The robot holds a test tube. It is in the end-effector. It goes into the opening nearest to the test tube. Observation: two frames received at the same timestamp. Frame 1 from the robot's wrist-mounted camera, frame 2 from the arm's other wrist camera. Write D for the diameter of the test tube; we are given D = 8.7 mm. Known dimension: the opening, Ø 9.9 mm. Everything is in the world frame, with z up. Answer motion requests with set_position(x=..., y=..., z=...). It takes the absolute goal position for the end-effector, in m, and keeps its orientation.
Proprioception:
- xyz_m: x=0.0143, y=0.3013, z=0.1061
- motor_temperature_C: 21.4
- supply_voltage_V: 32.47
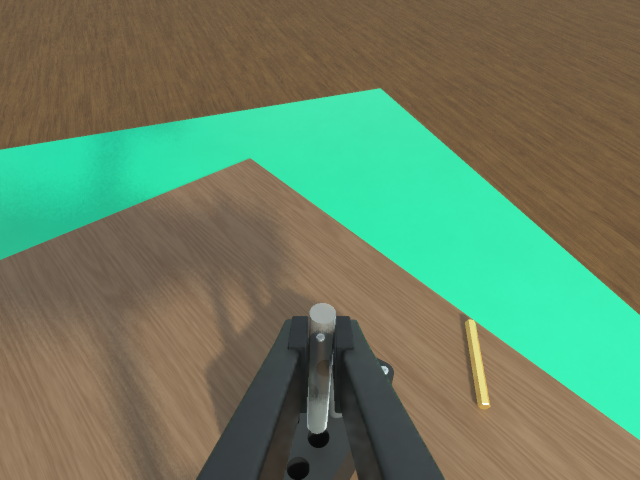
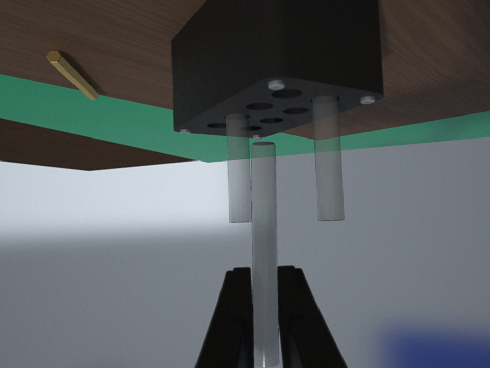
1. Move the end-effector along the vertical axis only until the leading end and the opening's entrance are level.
set_position(x=0.0143, y=0.3013, z=0.0927)
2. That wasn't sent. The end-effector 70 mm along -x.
set_position(x=-0.0557, y=0.3013, z=0.1061)
